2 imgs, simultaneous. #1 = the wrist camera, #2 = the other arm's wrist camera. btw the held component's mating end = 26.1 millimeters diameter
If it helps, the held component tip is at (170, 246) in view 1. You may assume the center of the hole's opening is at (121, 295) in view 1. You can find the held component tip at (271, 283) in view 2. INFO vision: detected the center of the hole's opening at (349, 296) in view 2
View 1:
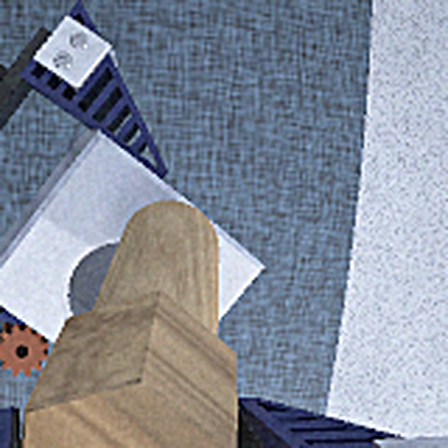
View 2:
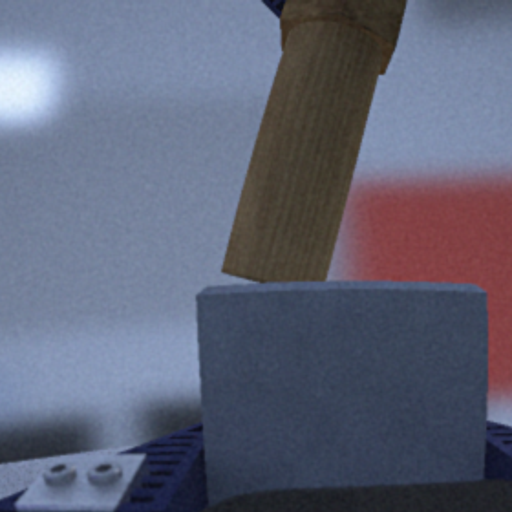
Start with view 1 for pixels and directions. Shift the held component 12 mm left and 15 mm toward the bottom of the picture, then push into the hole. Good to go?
Not yet. Tilt the held component's tail end 13° right and 10° toward the top of the picture, pivoting on its leading end. Then make that move, and guide it straight in.
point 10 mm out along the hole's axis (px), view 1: (125, 304)
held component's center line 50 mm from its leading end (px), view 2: (318, 107)
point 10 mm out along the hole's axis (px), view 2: (347, 257)
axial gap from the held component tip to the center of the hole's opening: 4 mm
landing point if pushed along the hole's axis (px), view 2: (272, 298)
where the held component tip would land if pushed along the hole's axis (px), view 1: (167, 244)
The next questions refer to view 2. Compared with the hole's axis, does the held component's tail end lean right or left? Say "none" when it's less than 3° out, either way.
right
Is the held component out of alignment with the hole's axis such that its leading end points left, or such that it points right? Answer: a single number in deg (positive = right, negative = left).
-16
